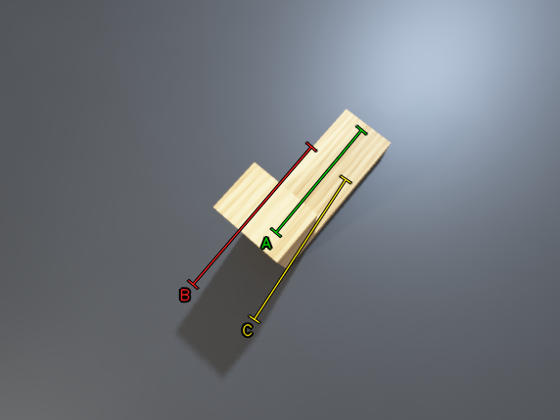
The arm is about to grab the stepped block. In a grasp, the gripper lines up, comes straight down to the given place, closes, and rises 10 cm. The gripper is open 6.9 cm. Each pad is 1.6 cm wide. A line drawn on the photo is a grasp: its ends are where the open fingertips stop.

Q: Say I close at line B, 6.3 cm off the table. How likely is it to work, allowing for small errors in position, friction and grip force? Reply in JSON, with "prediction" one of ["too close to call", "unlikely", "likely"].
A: {"prediction": "likely"}
